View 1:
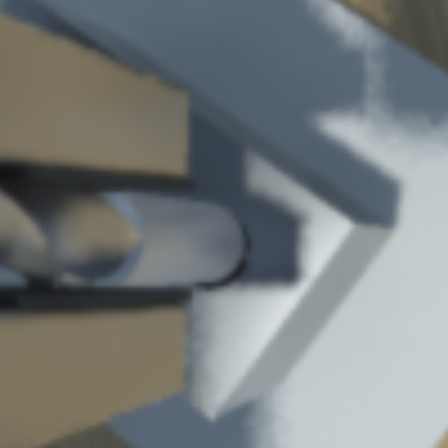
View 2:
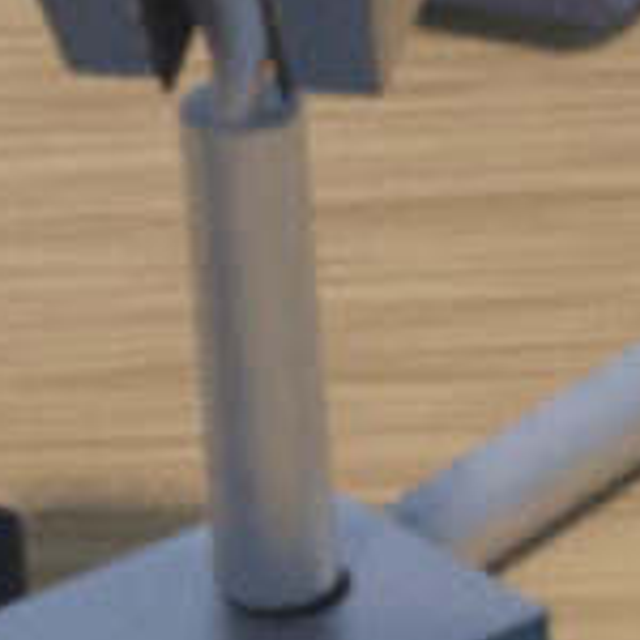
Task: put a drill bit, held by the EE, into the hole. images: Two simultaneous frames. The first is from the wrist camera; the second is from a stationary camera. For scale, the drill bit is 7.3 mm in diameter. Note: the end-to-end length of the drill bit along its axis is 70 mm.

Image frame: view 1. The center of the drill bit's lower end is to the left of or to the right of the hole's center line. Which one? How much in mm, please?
Left, 0.2 mm

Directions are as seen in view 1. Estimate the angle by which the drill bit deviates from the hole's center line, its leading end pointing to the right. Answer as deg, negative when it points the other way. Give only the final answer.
0

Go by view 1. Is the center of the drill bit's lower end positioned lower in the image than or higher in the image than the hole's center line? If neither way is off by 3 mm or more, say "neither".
neither

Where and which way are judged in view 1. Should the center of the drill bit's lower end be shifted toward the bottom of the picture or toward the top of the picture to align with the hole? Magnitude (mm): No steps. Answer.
Down, 0.5 mm
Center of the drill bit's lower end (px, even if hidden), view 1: (206, 242)
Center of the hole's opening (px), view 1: (209, 248)
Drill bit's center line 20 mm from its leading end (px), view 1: (140, 240)
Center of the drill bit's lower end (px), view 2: (277, 585)
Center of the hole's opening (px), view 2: (287, 587)
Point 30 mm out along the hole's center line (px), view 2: (254, 118)
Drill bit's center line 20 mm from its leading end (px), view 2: (253, 275)
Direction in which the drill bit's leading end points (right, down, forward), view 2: [0.07, 0.95, 0.30]
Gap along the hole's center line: 0.2 mm
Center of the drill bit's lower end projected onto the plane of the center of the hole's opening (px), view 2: (277, 588)
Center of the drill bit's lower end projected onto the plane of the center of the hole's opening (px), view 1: (207, 242)
